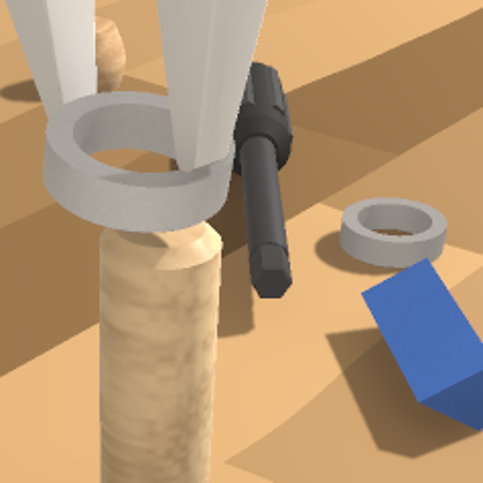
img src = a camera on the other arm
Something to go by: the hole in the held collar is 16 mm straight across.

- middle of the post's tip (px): (160, 226)
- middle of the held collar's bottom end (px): (135, 182)
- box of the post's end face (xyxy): [115, 207, 206, 247]
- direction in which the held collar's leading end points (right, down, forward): [-0.08, 0.73, 0.67]
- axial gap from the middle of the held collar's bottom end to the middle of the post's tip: 6.9 mm
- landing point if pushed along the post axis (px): (134, 235)
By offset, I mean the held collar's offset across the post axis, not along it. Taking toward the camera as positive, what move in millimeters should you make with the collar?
-2.5 mm
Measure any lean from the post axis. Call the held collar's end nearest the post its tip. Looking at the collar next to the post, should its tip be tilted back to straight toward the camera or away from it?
Its tip should be tilted back toward the camera.
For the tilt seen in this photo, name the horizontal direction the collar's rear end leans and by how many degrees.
Right, 6°
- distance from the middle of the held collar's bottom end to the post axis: 4.0 mm
